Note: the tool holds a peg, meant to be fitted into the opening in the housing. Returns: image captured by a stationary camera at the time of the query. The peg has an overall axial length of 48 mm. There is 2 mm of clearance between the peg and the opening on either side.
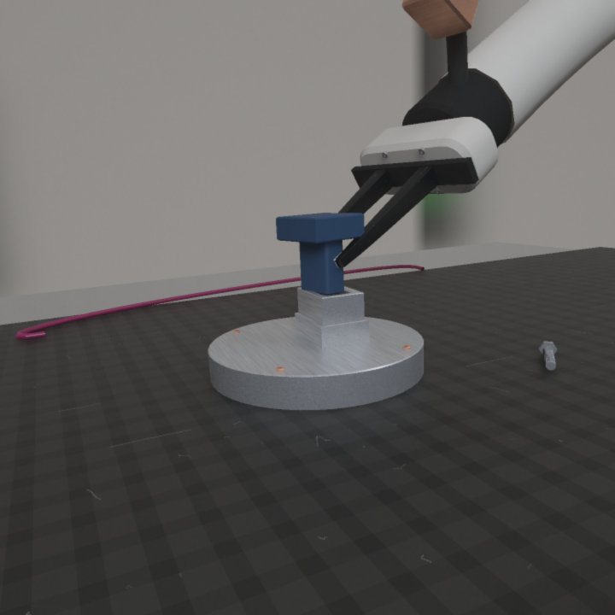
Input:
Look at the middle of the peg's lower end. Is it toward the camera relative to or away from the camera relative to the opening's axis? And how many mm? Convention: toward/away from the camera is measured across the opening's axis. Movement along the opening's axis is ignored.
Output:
Unclear from this view: probably between 6.0 mm toward and 8.0 mm away. I'd look again from closer, or from another side.
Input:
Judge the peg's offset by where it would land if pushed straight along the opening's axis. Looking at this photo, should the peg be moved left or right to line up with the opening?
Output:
It should be moved right.
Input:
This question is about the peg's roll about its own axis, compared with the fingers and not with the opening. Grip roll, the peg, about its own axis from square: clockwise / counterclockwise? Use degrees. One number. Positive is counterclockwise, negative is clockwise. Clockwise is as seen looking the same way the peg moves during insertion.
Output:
0.0
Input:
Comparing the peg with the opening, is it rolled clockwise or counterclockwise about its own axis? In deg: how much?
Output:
counterclockwise, 16.7°
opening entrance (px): (329, 290)
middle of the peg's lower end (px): (322, 289)
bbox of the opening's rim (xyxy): [308, 285, 351, 295]
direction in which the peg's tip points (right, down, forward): [0.05, 0.98, 0.22]
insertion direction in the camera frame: [0.05, 0.98, 0.22]
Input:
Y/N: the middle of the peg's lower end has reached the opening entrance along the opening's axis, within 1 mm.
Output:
yes
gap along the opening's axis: 0.1 mm
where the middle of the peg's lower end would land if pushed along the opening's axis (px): (322, 290)
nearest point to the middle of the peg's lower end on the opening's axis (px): (329, 289)
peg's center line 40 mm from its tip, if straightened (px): (319, 227)
